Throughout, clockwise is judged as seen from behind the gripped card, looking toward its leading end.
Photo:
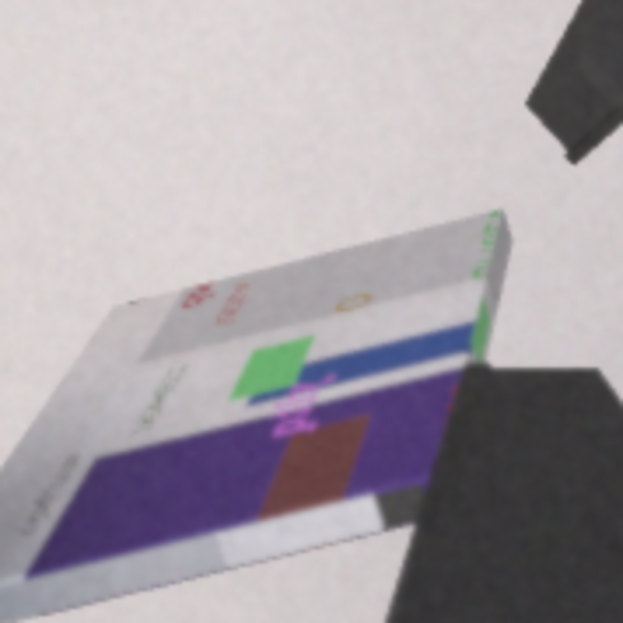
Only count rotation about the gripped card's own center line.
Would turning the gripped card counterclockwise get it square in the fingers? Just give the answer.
No
